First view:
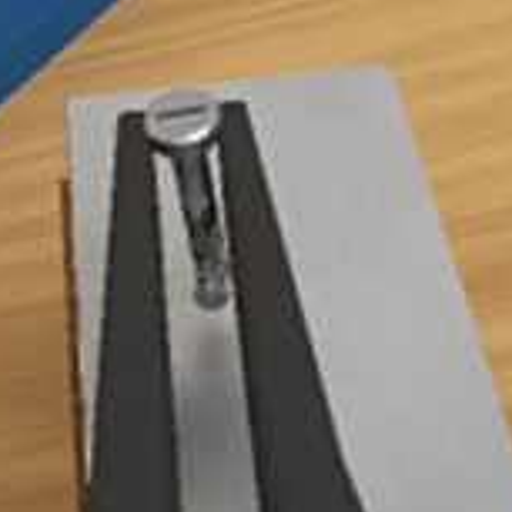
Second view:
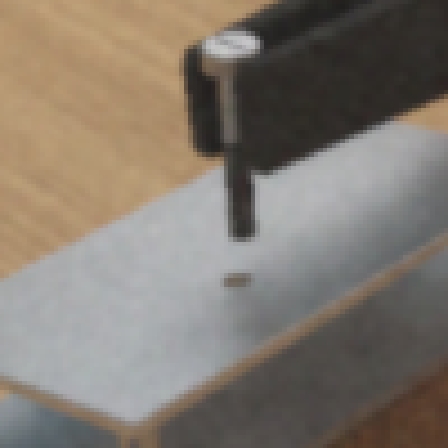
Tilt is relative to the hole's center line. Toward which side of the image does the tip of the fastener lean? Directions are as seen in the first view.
Right

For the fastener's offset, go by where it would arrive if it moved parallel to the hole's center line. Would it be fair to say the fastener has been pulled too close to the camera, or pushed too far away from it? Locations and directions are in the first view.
pulled

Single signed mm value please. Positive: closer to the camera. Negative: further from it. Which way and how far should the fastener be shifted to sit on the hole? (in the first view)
-2.0

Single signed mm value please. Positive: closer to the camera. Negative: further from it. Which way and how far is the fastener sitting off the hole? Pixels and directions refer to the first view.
2.0
